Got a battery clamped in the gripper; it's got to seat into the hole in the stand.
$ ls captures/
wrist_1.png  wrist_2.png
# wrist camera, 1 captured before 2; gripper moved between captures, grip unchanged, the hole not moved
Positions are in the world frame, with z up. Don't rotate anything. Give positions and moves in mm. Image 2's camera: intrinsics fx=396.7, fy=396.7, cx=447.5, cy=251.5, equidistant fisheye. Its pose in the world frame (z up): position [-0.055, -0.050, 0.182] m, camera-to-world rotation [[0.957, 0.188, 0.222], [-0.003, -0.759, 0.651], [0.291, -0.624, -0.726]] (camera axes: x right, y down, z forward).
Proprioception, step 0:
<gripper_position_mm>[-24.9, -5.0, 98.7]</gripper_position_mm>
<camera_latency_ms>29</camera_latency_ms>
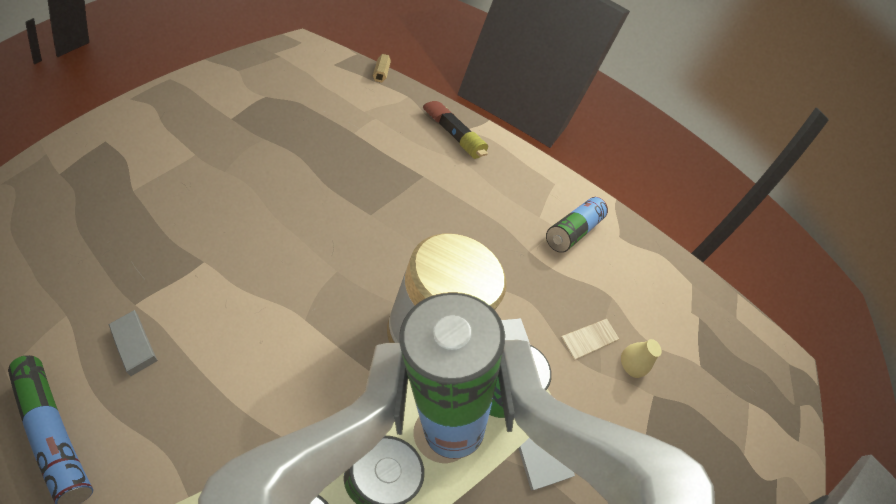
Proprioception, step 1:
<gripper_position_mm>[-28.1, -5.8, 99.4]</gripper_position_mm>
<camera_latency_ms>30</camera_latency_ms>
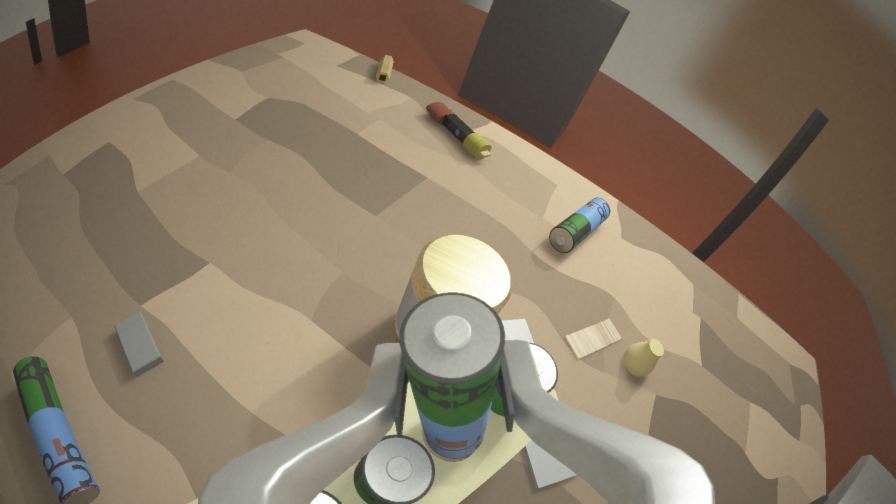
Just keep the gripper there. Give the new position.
[-28.1, -5.8, 99.4]

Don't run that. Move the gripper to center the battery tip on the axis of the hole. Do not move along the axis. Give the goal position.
[-28.1, -5.9, 99.4]

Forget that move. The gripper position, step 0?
[-24.9, -5.0, 98.7]

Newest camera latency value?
30 ms
